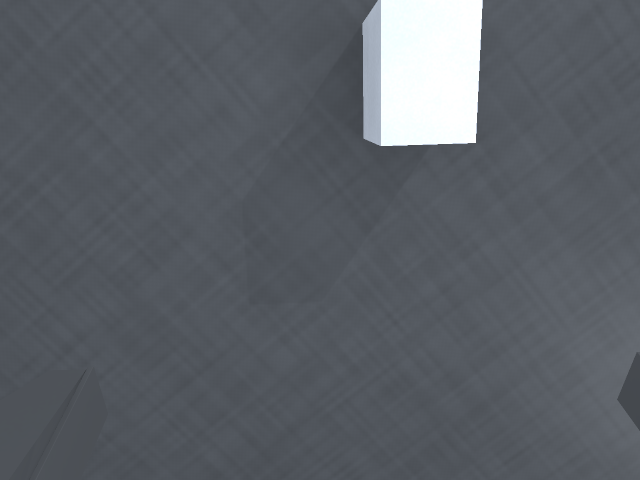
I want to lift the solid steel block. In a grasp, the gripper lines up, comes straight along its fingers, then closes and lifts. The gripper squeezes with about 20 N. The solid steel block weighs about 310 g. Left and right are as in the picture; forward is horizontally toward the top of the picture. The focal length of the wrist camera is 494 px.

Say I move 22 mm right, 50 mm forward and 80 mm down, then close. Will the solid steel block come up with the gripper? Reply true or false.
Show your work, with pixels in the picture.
Open fingertips: (265, 91) and (554, 89)
Their height above the table: 25 mm
Way in: clear.
The fingers overlap it by 17 mm from their tips.
Width at the pads: 25 mm
Once gripped, the pads press on it head-on.
Weight: about 310 g
Center of mass: (413, 77)
The pads can hold that.
Answer: true

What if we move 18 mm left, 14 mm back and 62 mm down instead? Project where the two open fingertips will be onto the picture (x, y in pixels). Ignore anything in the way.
(129, 317) and (426, 310)
